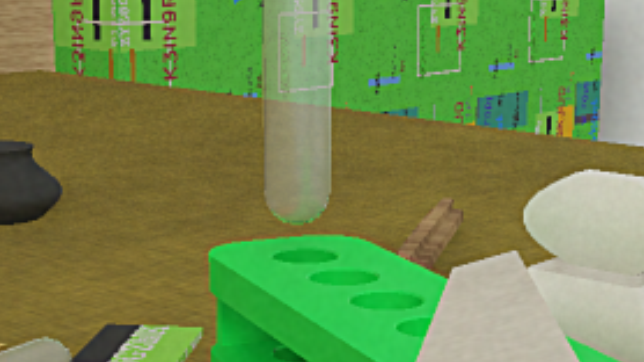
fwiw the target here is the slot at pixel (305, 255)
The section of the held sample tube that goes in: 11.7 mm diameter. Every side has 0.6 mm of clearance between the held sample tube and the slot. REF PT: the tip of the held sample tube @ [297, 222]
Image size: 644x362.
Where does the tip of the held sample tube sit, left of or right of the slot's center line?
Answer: left
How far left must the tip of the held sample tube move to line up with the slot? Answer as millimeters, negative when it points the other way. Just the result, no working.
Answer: -1.5
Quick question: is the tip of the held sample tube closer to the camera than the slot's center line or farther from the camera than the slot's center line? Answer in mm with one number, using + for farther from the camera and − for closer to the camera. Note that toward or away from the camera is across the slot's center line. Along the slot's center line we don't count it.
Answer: -22.6
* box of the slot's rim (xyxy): [272, 247, 337, 263]
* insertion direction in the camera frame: [-0.02, 0.97, 0.25]
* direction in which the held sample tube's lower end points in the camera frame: [-0.02, 0.97, 0.25]
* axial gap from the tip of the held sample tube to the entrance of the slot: 11.4 mm
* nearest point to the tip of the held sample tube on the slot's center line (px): [305, 198]
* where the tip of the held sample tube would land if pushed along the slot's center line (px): [297, 284]
